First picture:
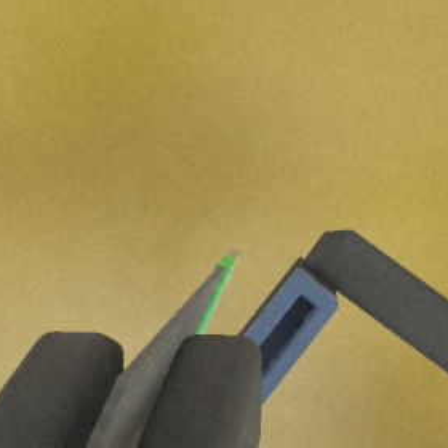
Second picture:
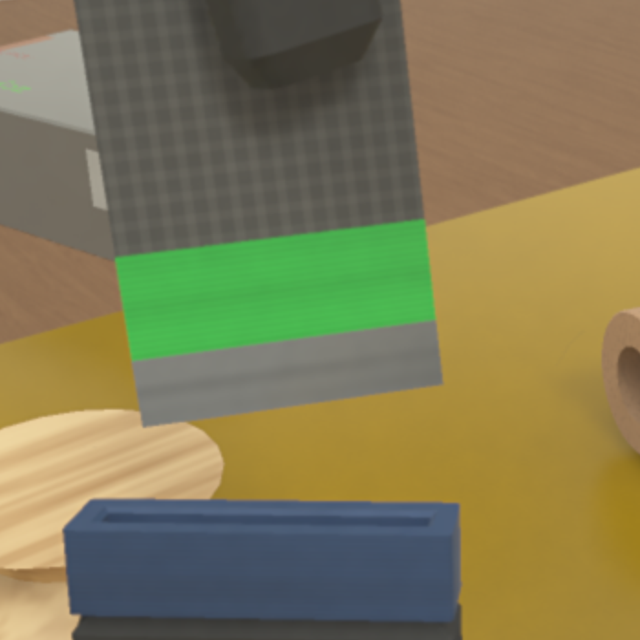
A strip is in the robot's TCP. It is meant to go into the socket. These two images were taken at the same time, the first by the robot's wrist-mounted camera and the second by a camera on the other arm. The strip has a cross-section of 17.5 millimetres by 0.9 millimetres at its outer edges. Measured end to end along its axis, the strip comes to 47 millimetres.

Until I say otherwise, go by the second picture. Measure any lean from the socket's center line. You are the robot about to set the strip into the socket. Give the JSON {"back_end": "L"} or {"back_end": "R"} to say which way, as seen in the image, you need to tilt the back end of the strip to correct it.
{"back_end": "R"}
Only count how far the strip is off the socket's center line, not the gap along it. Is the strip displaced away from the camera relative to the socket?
Yes
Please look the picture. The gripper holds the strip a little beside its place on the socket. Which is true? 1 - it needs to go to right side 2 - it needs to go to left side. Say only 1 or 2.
2
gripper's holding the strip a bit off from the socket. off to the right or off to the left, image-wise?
to the right
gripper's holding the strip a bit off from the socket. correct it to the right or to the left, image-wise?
to the left
